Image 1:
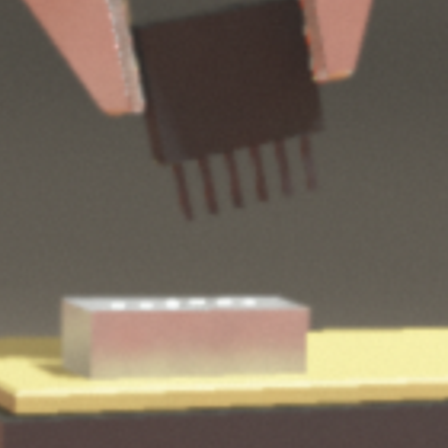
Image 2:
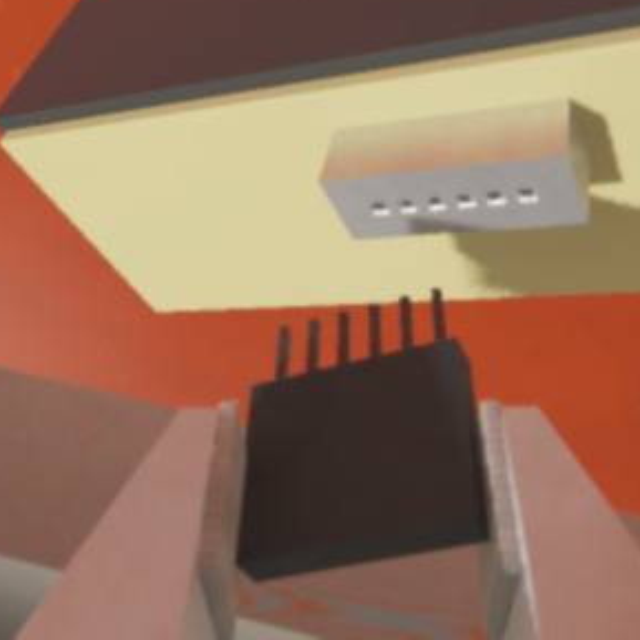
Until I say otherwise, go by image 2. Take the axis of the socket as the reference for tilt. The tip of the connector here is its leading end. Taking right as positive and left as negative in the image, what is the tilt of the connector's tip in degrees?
-11°
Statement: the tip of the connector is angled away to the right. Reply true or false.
false
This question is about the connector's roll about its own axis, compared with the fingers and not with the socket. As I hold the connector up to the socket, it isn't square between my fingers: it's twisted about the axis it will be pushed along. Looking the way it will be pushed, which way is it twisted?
Counterclockwise
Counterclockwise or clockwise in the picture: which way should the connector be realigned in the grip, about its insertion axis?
clockwise
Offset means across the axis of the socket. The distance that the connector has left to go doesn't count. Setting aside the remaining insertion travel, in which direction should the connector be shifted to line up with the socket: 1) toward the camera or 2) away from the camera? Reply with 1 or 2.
1
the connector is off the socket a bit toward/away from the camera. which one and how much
away, 6 mm
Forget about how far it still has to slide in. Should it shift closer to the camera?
Yes
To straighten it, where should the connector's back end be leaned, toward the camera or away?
It should be leaned away from the camera.
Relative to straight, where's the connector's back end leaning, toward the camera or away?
It's leaning toward the camera.
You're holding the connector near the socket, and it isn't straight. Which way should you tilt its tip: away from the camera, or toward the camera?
toward
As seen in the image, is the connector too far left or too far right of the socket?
Too far left
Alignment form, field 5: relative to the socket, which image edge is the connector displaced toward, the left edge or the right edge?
Left edge
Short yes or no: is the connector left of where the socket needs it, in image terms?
Yes
